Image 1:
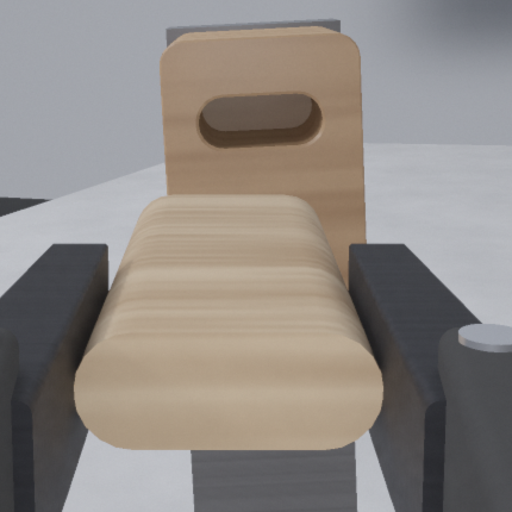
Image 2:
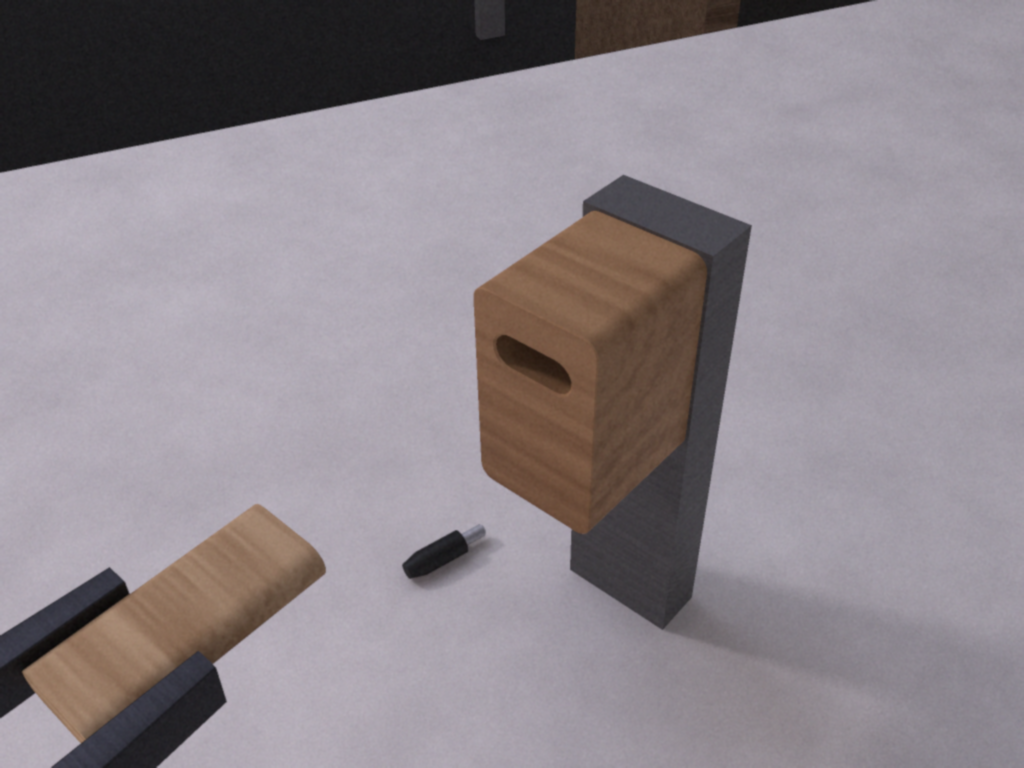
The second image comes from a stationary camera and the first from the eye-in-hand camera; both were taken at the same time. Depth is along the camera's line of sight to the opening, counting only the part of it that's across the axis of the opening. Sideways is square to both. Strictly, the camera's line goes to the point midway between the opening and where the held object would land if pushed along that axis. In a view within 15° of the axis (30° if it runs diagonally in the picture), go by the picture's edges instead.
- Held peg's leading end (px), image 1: [228, 230]
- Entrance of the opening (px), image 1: [260, 121]
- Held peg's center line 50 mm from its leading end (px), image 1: [228, 351]
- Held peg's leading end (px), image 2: [289, 538]
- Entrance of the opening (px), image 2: [531, 365]
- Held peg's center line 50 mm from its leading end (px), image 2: [101, 681]
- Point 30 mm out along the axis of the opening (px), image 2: [455, 423]
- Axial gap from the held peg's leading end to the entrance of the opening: 79.6 mm
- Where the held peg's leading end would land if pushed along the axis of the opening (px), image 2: [511, 369]
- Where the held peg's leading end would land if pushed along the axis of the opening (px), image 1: [228, 148]
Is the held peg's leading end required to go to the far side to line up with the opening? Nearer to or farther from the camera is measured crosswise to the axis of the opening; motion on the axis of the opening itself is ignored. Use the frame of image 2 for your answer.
No
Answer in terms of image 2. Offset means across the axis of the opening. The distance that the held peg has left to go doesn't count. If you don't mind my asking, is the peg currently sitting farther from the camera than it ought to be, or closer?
farther
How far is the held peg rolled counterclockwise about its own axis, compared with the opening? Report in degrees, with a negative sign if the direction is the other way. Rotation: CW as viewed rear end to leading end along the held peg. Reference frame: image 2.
-3
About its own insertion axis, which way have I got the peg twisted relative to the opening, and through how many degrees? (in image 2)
Clockwise, through 3 degrees.
